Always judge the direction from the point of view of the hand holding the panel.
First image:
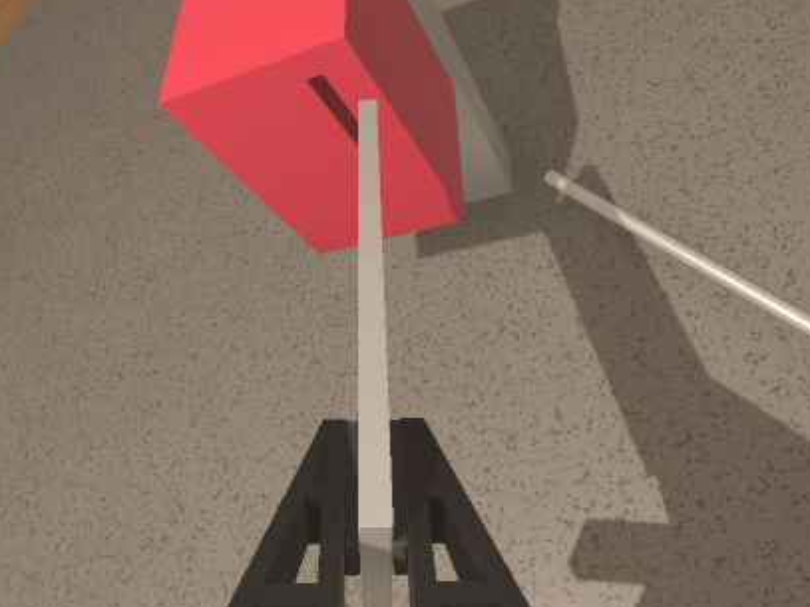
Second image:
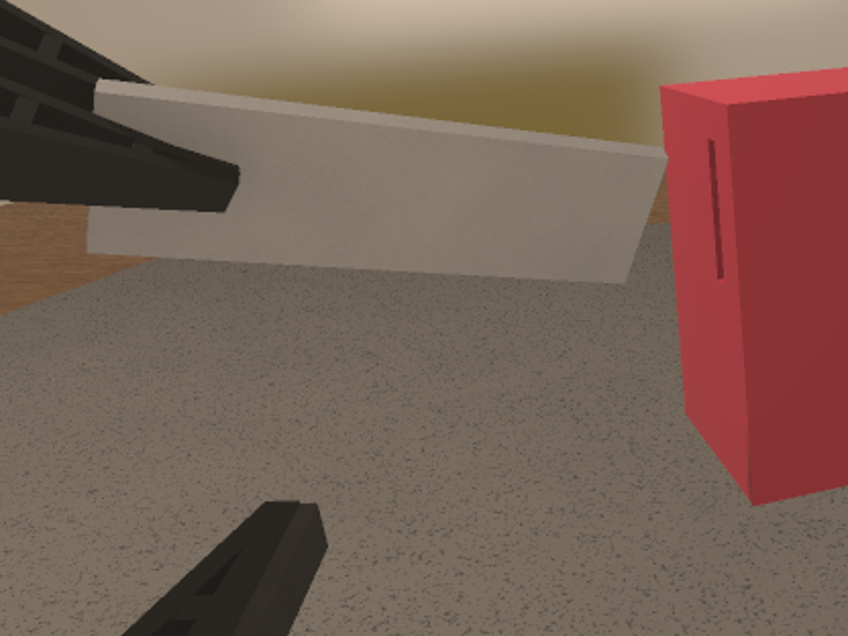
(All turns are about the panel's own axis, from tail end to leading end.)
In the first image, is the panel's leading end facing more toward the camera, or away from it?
away

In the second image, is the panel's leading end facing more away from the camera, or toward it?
away
